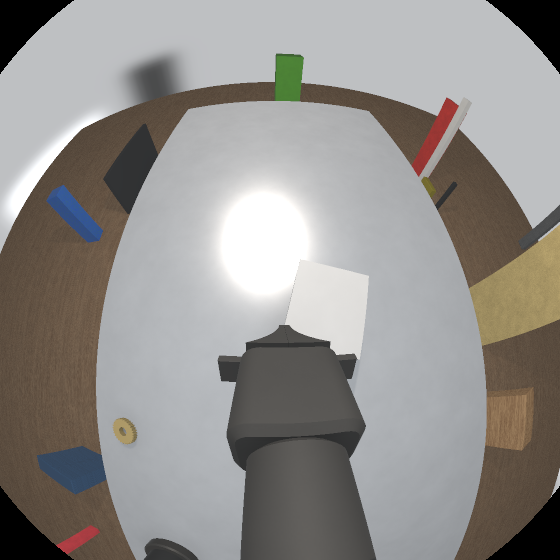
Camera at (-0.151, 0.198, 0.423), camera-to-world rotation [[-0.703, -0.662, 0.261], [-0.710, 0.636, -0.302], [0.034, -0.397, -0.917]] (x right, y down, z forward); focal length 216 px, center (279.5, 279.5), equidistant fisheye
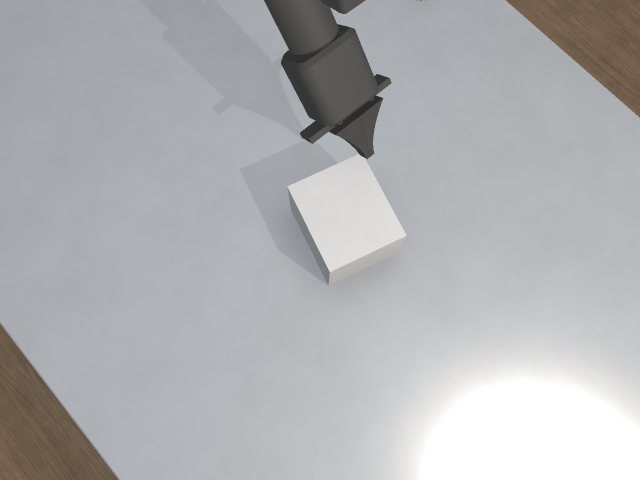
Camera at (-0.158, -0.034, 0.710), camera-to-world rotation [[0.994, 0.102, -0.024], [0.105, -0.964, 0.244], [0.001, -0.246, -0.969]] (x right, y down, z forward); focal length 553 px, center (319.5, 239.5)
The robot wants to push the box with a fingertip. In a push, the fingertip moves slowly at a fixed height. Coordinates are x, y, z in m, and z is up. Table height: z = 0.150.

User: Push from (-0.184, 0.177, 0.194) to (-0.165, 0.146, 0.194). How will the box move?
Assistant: It slides along with almost no turn.
